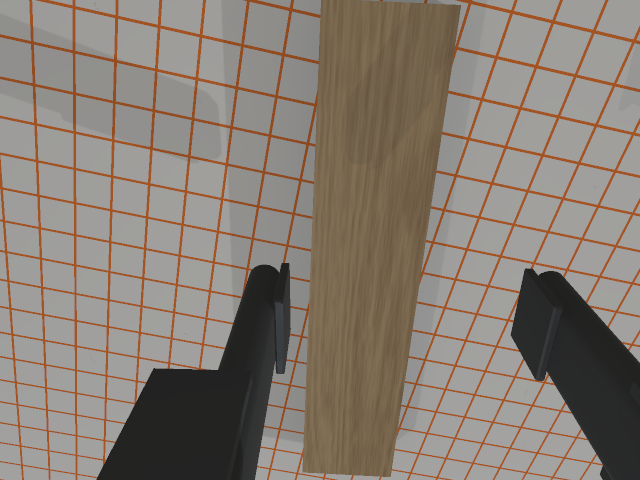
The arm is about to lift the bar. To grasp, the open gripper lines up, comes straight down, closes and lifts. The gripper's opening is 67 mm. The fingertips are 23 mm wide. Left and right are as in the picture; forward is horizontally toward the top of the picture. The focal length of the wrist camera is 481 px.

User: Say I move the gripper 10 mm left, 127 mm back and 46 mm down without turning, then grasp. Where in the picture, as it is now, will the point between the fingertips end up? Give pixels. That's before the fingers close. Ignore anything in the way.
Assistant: (352, 470)

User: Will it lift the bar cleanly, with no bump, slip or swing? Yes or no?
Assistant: Yes

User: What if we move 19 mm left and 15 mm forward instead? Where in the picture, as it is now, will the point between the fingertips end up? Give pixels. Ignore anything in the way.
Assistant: (339, 252)

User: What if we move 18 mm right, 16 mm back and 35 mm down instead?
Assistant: (435, 286)

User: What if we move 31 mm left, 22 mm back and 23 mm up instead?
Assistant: (293, 412)
